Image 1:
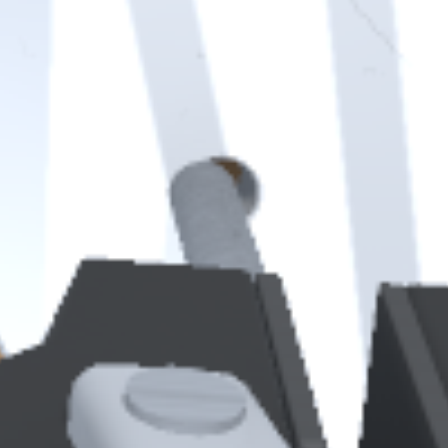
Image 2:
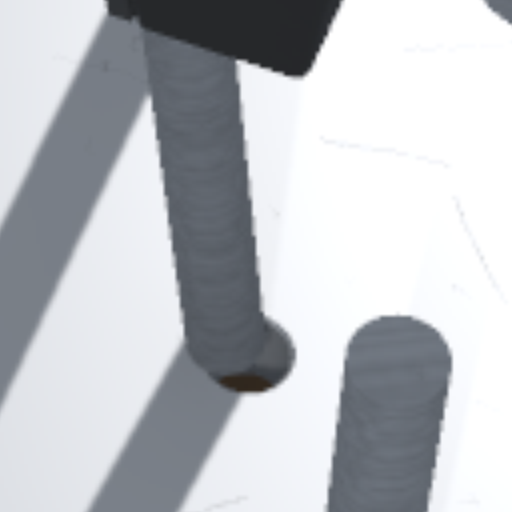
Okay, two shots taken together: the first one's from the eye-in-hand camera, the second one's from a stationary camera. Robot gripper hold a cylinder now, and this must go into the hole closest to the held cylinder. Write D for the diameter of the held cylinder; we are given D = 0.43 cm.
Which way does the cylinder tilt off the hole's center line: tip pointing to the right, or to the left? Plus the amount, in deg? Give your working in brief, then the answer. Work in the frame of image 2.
Tip at (225, 340)
20 mm back along its center line: (201, 143)
If it were straight, that would be at (240, 132)
The difference has a component of 37.9 px to the left
At about 20.1 px/mm, that's 37.9 / 20.1 = 1.9 mm
Its back end leans asin(1.9 / 20) = 5° that way, so its tip points to the right
Answer: right, 5°
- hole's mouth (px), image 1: (222, 194)
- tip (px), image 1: (202, 193)
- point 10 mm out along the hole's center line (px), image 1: (253, 235)
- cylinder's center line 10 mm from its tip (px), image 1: (218, 244)
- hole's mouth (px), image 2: (248, 353)
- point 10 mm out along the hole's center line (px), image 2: (256, 255)
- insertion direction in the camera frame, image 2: [-0.02, 0.53, 0.85]
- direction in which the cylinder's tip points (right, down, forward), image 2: [0.07, 0.50, 0.86]
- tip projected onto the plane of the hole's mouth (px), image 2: (225, 343)
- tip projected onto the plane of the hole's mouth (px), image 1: (201, 192)
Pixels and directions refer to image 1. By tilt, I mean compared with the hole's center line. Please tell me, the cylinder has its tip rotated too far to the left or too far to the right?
Too far to the right.
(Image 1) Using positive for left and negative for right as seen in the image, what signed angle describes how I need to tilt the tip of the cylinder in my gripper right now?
5°
